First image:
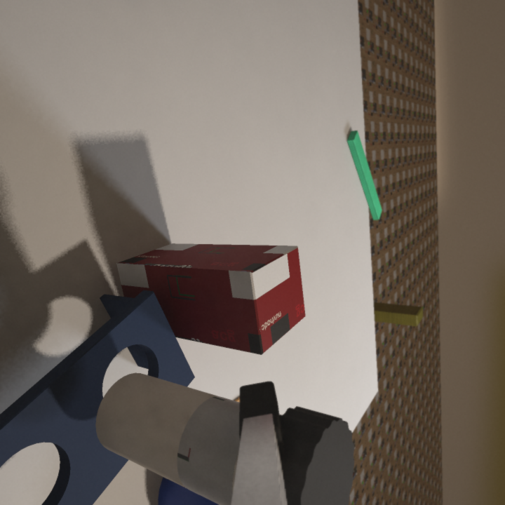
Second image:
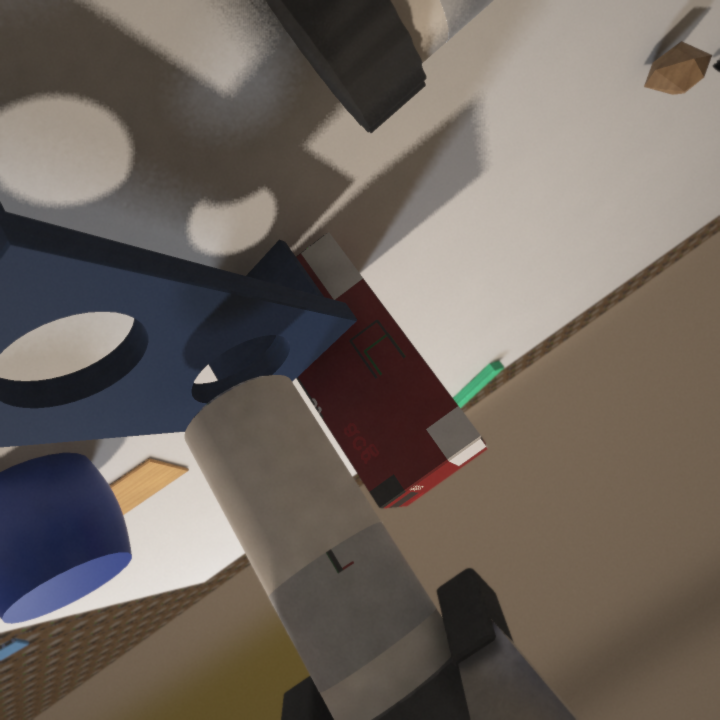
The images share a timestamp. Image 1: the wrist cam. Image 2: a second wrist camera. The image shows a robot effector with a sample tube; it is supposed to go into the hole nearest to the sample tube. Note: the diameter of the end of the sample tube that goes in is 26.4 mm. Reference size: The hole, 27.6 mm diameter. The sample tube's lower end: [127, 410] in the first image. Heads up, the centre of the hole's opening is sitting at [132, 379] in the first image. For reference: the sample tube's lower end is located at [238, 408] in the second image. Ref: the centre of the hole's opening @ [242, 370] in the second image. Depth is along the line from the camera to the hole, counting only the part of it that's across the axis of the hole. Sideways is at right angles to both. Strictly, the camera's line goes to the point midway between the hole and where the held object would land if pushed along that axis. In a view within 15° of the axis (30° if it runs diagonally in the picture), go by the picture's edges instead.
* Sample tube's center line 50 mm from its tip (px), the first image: [241, 454]
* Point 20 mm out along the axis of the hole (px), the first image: [167, 390]
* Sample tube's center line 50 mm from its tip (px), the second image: [359, 614]
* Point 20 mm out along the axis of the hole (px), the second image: [281, 434]
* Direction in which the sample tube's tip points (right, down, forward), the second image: [-0.54, -0.77, 0.33]
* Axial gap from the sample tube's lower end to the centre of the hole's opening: 13.5 mm
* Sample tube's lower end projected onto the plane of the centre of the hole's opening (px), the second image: [211, 361]
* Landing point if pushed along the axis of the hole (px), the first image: [103, 401]
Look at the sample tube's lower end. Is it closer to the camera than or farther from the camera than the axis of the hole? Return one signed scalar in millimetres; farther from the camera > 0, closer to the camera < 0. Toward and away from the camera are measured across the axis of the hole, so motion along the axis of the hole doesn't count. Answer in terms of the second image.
-12.9
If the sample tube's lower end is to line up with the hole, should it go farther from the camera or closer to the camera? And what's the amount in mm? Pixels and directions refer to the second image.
Farther, 12.9 mm
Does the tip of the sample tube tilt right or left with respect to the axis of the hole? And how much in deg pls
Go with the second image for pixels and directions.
0°
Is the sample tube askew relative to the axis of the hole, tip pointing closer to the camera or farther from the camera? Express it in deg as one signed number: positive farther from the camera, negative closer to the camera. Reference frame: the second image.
0
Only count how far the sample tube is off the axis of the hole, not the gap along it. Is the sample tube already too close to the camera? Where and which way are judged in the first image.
Yes
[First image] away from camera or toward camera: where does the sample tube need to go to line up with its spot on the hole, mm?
away from camera, 8.9 mm
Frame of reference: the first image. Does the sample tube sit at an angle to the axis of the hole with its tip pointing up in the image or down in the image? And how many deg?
0°
